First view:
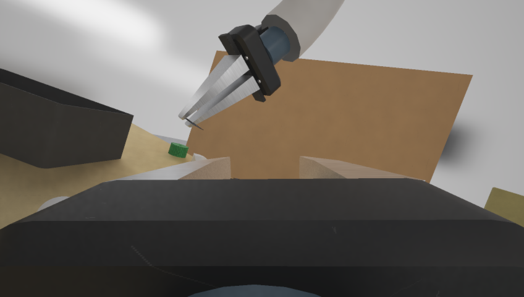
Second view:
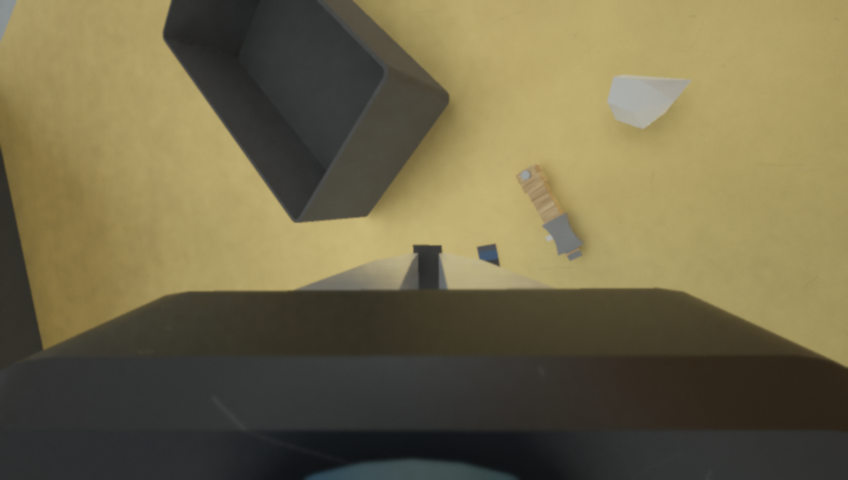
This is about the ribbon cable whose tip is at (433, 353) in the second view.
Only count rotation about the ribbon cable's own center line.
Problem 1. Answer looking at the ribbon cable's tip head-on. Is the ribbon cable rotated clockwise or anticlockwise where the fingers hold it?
anticlockwise
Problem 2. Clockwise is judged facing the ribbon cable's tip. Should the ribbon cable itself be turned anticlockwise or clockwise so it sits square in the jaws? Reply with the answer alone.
clockwise
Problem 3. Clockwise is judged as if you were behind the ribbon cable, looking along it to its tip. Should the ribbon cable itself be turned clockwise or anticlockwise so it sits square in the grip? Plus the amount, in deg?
anticlockwise, 20 deg
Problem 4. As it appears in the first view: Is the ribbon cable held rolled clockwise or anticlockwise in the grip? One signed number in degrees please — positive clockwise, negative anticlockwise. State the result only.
-20
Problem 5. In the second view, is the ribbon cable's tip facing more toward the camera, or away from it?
away
